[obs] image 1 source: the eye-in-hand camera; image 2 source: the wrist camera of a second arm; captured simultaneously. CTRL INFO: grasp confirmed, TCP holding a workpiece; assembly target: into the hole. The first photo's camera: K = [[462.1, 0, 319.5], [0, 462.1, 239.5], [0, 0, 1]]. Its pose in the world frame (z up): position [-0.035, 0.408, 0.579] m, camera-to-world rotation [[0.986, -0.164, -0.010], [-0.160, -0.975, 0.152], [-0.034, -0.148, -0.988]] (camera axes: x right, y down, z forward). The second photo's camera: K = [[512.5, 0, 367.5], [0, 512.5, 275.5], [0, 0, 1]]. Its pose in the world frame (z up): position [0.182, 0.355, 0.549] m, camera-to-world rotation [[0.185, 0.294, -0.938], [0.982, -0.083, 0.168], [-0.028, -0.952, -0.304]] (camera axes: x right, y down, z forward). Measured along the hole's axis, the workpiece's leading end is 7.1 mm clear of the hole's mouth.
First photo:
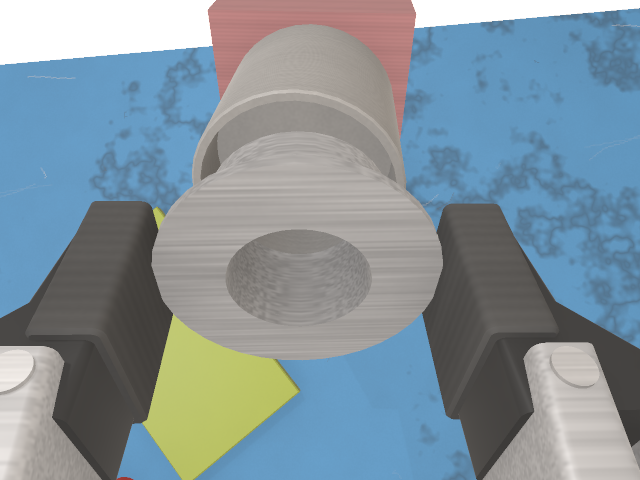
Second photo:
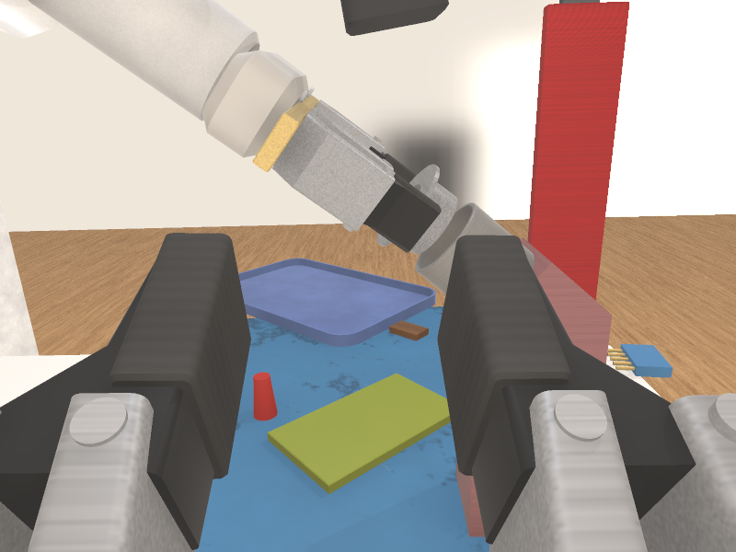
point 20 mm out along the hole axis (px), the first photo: (286, 266)
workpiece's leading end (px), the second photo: (434, 225)
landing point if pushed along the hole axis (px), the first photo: (302, 188)
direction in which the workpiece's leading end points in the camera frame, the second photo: [0.81, 0.54, 0.25]
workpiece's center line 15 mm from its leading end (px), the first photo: (299, 273)
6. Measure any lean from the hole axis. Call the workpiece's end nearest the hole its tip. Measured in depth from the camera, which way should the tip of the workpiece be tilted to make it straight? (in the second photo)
Toward the camera
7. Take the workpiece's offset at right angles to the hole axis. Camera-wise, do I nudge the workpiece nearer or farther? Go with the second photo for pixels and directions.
farther
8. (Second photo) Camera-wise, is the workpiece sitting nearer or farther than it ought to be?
nearer
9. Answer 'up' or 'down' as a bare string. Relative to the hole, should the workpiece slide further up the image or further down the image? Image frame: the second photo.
down
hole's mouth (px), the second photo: (443, 236)
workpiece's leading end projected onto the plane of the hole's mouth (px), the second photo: (446, 235)
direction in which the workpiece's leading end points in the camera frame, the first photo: [-0.03, -0.69, 0.72]
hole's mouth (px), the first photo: (298, 194)
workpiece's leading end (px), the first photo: (299, 210)
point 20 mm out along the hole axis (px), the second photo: (411, 209)
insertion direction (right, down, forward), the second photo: [0.77, 0.61, 0.18]
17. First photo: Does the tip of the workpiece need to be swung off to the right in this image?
Yes.
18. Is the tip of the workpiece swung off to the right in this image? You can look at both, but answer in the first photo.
No.
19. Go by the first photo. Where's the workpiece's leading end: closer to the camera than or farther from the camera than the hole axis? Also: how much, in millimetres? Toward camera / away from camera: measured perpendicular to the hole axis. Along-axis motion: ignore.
closer, 1 mm
